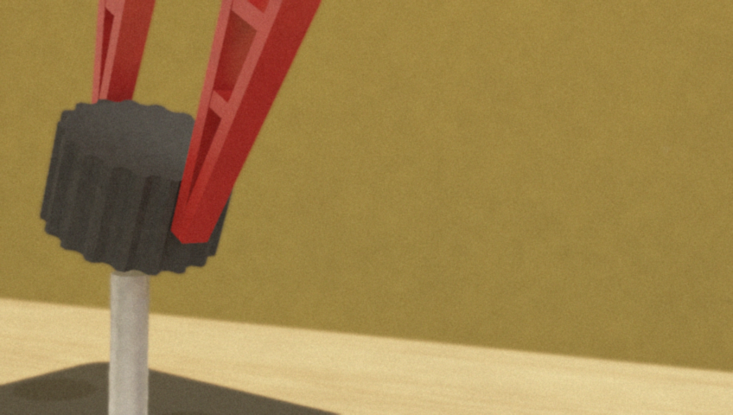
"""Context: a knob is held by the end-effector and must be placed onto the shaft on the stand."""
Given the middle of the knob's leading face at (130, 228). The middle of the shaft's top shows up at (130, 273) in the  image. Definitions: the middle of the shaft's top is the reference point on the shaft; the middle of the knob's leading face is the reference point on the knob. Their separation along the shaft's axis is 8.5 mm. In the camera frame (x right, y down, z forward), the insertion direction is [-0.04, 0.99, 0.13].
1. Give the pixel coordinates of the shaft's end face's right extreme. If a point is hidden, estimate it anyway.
(149, 273)
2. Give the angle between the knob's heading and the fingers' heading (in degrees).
0
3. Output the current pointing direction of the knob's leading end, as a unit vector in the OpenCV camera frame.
[-0.27, 0.87, 0.40]
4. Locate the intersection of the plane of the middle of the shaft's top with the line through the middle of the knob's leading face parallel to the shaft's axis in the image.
(129, 273)
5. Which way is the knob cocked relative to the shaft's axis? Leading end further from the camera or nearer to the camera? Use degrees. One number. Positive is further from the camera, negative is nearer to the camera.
19
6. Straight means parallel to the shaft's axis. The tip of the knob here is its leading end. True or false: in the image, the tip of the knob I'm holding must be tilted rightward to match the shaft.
True
